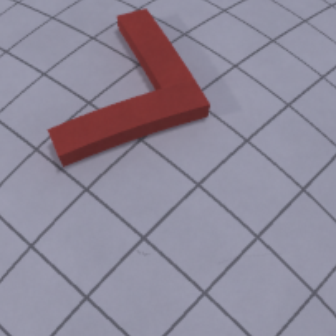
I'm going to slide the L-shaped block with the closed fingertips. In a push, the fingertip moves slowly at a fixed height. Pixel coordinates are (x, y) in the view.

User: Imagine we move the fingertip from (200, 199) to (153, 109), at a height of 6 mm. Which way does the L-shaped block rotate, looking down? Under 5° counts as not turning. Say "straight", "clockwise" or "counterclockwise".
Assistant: straight
